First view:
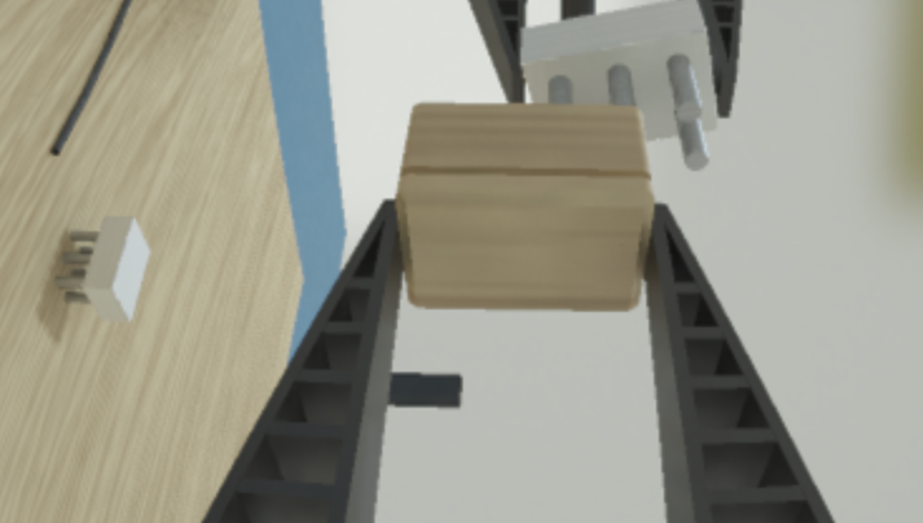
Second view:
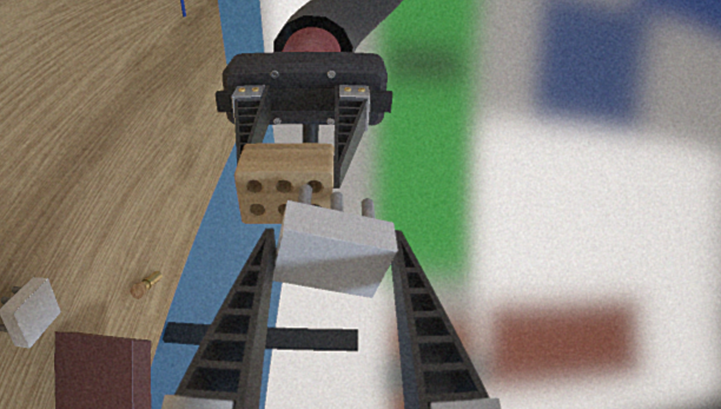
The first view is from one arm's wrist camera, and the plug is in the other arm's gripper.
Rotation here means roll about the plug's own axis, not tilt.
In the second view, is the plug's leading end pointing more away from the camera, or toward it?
Away
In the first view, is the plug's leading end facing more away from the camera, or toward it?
Toward
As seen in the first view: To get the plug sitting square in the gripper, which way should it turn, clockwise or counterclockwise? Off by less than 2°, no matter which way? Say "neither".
Clockwise
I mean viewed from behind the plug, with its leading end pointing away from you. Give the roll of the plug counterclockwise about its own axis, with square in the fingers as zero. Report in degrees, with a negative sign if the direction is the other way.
-14
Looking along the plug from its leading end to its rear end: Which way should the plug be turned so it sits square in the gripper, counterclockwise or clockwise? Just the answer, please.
Clockwise
